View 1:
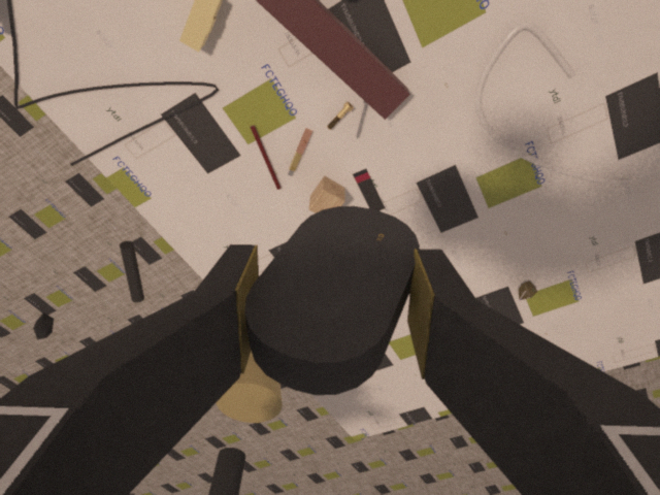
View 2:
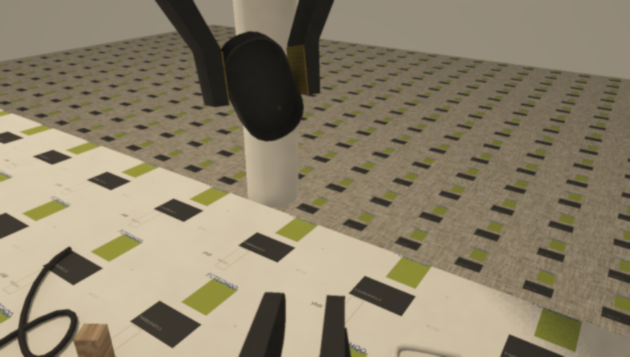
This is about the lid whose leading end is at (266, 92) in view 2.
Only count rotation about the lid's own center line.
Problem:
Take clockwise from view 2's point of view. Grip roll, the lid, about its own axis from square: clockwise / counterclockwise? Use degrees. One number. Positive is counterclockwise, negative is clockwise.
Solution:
22
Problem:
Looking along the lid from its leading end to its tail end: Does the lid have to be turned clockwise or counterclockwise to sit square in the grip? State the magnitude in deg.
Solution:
22° clockwise
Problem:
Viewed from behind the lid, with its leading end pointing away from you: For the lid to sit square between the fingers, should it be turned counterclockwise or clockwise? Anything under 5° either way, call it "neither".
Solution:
counterclockwise
